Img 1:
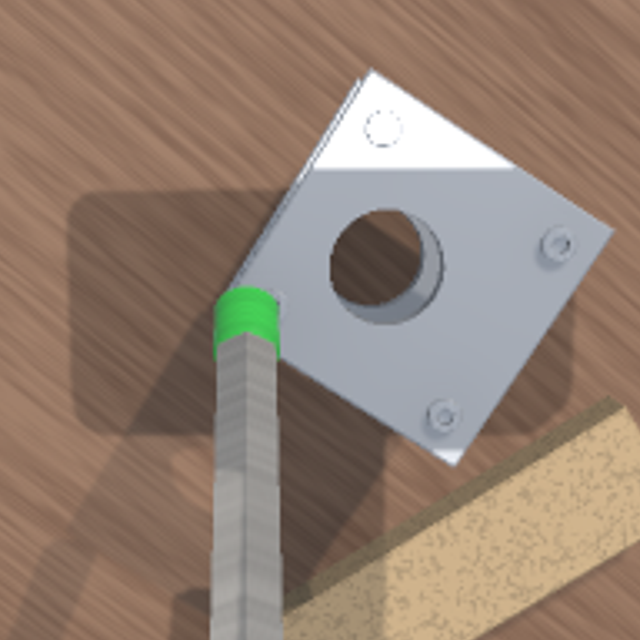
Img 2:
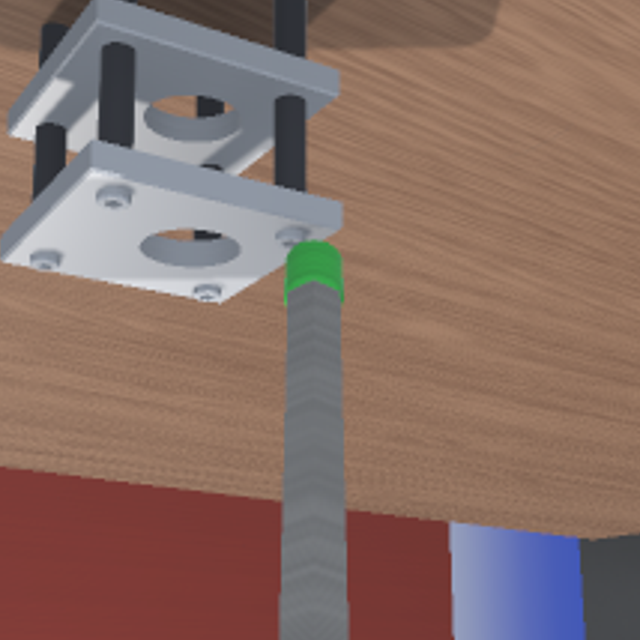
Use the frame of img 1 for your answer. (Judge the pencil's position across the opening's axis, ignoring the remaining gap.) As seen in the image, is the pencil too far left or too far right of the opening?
Too far left

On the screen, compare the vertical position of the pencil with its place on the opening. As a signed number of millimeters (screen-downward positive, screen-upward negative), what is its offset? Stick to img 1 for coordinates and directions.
+4.9 mm

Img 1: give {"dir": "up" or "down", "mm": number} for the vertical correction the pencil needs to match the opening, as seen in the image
{"dir": "up", "mm": 4.9}

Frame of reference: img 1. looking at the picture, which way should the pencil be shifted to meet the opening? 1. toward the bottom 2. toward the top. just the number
2

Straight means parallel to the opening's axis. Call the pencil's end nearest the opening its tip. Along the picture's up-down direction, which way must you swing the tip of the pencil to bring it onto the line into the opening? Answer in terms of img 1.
Downward
